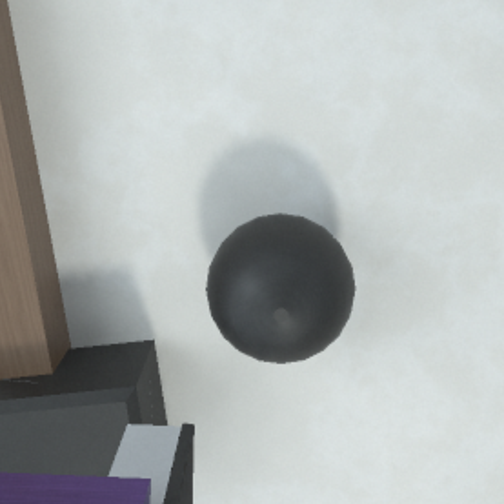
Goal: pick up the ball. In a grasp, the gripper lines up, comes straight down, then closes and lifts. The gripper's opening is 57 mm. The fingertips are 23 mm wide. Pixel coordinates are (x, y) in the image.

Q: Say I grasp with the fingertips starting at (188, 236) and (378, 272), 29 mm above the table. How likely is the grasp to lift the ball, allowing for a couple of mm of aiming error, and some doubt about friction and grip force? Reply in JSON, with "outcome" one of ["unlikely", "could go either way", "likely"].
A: {"outcome": "could go either way"}
